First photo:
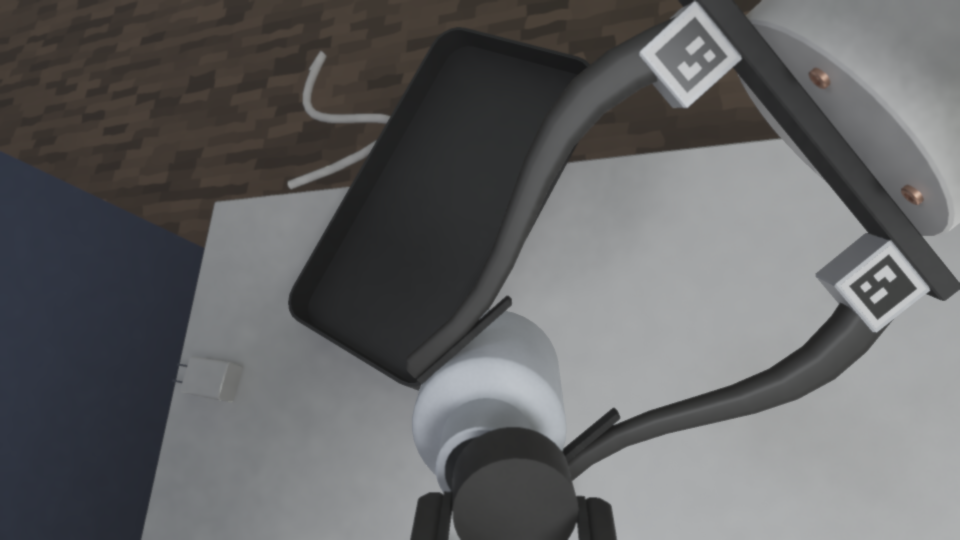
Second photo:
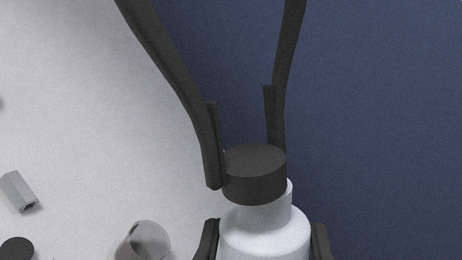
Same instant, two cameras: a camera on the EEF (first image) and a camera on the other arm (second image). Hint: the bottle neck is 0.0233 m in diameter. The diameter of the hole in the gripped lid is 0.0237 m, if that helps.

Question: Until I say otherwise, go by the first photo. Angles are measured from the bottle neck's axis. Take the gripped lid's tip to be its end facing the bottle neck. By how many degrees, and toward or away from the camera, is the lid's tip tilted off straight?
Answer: 2 degrees, toward the camera.
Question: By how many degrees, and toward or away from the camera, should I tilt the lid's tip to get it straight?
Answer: 2 degrees, away from the camera.
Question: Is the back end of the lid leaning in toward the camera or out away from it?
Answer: away
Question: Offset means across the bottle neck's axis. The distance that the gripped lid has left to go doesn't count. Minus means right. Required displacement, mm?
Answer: 6.1 mm
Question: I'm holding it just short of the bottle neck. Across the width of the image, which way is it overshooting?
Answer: To the right.
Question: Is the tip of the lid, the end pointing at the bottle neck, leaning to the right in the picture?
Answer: No
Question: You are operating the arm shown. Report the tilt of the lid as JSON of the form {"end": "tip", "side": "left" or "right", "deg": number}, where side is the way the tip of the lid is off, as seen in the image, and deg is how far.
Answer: {"end": "tip", "side": "left", "deg": 5}
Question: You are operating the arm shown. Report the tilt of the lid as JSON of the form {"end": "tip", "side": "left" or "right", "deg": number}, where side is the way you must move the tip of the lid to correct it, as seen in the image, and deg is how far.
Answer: {"end": "tip", "side": "right", "deg": 5}
